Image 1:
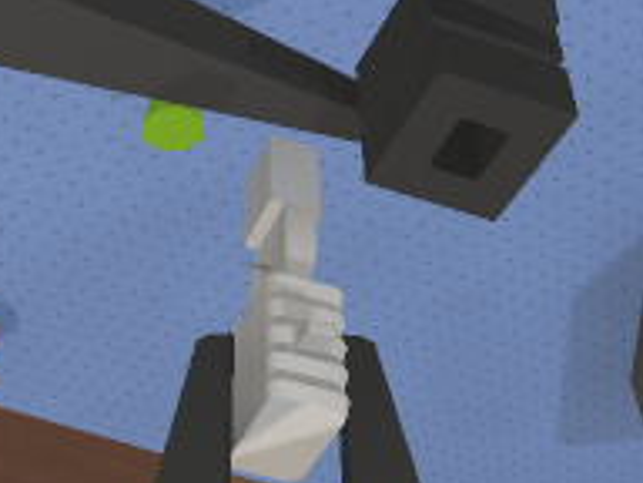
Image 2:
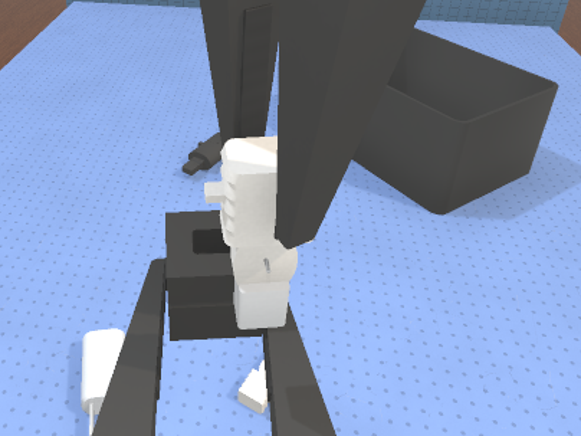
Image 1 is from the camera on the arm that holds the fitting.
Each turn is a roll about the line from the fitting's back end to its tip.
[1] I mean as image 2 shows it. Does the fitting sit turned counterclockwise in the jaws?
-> No
